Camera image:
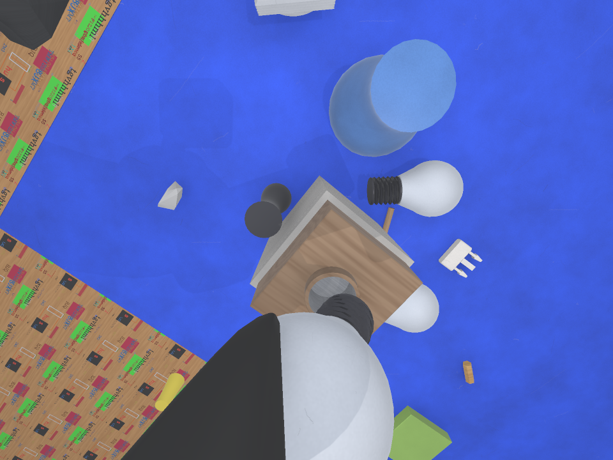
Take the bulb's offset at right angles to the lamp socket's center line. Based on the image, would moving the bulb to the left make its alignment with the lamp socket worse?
No

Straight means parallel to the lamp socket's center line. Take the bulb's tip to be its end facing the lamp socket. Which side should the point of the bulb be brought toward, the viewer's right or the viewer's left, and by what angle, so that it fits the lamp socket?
The viewer's left, 18.9°

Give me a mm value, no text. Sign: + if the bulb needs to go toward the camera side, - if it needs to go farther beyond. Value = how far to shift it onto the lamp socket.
-2

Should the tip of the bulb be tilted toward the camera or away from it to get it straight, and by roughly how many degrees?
Toward the camera, 10.4°

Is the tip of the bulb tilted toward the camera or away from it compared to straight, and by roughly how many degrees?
Away from the camera, 10.4°
